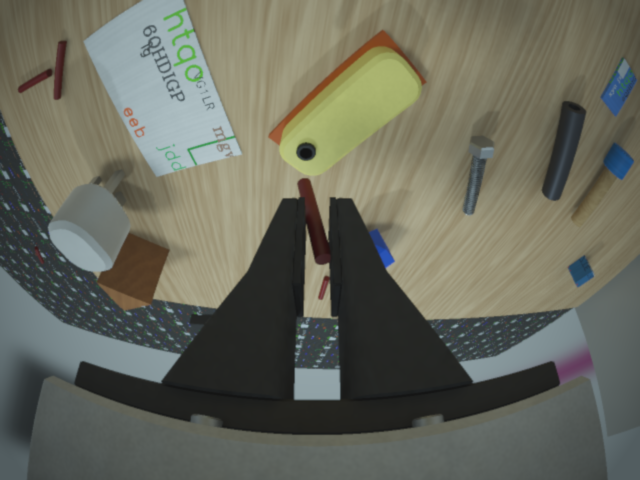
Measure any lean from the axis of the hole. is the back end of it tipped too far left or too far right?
right
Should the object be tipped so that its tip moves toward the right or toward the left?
Its tip should move toward the right.
